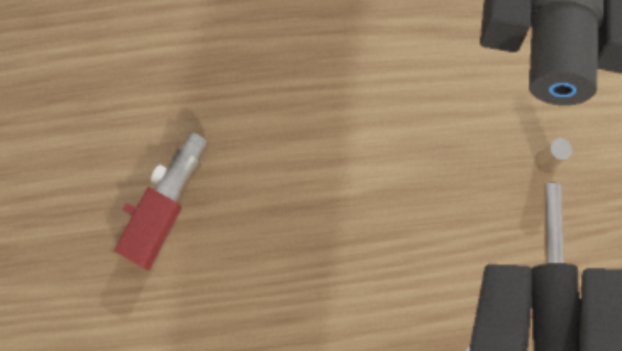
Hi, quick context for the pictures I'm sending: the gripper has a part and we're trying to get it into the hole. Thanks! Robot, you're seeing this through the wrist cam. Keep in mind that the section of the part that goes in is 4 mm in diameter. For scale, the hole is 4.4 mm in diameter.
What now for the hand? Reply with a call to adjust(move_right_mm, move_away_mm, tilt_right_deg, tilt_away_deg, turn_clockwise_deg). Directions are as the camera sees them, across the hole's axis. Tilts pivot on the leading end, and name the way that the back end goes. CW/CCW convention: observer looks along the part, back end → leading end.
adjust(1.7, -0.1, -4, -3, 0)
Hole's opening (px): (562, 90)
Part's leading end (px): (551, 183)
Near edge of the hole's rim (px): (562, 84)
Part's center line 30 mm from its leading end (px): (556, 327)
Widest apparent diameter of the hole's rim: 20 px
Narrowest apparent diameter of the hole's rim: 10 px
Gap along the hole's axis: 23 mm
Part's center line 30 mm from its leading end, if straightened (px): (545, 326)
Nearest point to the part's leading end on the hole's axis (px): (559, 183)
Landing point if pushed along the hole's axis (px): (555, 89)
